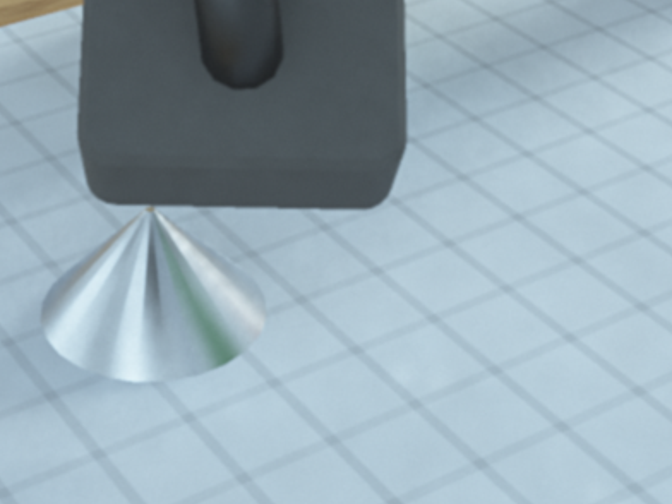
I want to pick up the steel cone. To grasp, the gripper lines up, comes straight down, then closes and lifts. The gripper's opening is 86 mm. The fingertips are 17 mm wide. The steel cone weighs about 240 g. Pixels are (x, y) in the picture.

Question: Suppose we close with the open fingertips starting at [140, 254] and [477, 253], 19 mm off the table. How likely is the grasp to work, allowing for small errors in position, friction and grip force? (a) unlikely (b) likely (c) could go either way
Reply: a
